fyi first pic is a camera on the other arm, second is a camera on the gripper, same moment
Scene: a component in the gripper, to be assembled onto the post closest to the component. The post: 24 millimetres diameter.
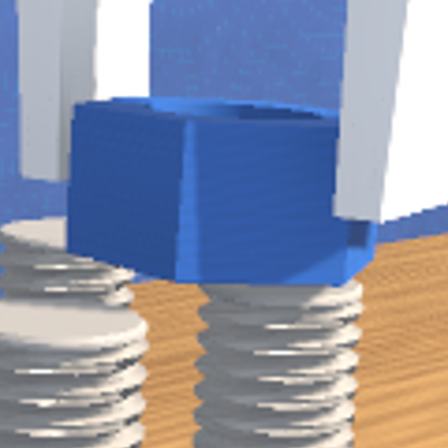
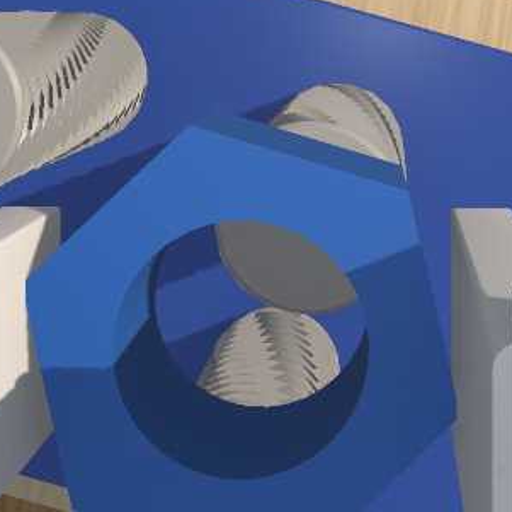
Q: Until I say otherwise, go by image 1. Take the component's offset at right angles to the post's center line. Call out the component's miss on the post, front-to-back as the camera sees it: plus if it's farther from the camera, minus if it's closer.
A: -5 mm
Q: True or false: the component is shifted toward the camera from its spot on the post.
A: True
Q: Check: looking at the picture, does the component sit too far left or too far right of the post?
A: Too far left
